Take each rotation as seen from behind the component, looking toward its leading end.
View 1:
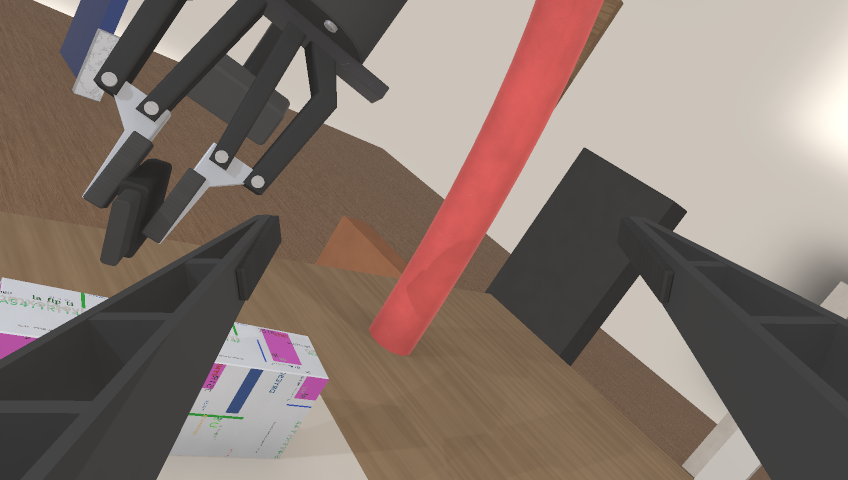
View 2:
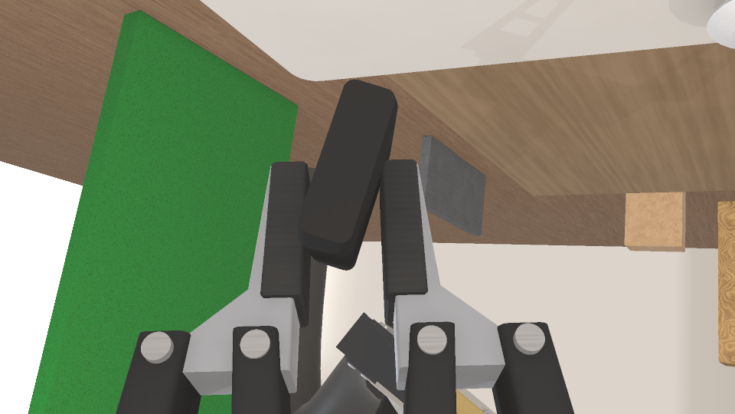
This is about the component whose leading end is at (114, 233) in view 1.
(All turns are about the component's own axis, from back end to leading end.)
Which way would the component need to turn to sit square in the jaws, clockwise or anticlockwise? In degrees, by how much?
anticlockwise, 19°
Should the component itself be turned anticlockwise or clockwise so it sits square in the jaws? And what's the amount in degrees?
anticlockwise, 19°
